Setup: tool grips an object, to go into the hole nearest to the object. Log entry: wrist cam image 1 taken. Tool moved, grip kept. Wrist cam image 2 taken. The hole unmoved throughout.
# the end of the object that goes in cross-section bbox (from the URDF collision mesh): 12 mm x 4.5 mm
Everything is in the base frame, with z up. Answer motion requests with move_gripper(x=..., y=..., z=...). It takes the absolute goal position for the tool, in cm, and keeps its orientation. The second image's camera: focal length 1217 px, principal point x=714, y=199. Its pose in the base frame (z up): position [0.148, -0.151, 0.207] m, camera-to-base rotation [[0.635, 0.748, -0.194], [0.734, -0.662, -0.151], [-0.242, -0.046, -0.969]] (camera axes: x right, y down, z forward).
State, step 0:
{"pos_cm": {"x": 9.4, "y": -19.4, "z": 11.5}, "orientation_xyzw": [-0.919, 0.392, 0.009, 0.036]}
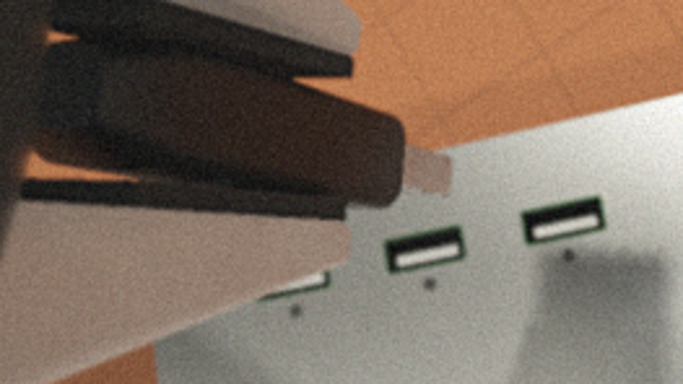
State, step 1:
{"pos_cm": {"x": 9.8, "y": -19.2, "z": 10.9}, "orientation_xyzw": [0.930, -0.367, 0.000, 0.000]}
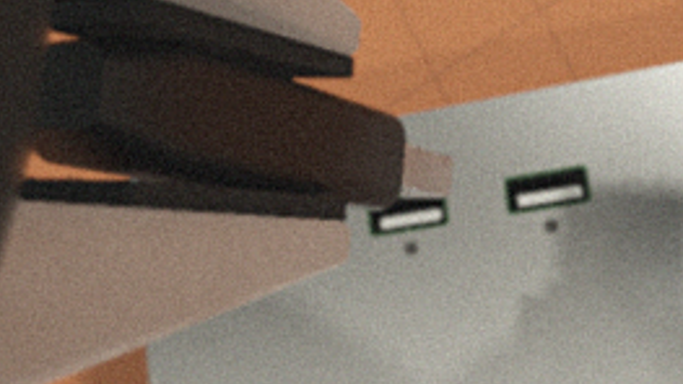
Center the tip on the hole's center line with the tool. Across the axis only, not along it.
move_gripper(x=9.8, y=-19.1, z=10.9)

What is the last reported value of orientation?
[0.930, -0.367, 0.000, 0.000]

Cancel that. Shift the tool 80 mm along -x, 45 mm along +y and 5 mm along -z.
move_gripper(x=1.8, y=-14.7, z=10.4)

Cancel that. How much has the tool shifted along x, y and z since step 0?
{"x": 0.4, "y": 0.2, "z": -0.6}
